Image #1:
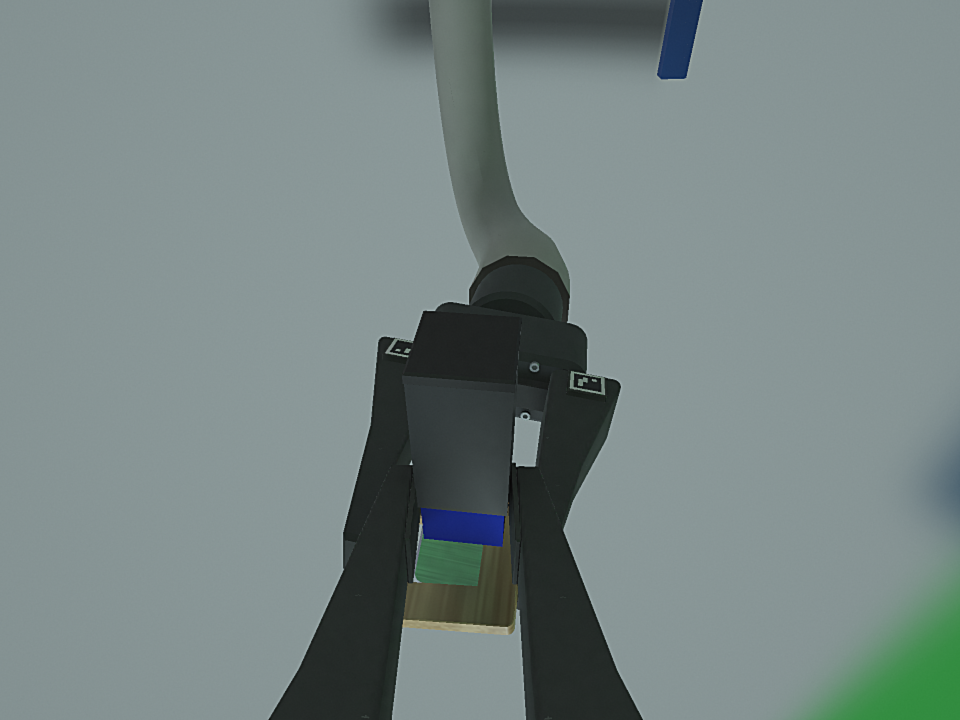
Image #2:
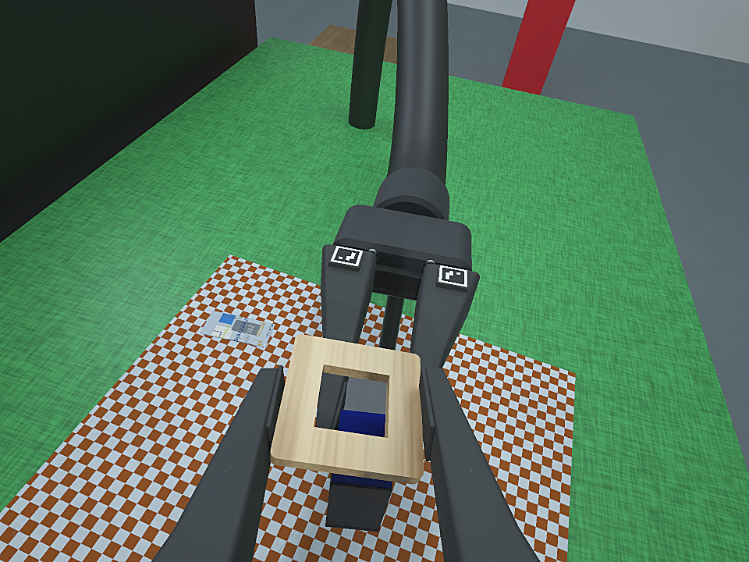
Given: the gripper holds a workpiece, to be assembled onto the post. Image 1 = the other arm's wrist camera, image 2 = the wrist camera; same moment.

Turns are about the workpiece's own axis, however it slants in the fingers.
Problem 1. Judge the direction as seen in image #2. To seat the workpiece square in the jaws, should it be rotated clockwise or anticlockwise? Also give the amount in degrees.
Anticlockwise, 4°

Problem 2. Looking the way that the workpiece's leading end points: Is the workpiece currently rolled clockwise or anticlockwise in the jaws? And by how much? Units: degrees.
Clockwise, 4°

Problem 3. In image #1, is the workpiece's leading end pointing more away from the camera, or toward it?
Toward
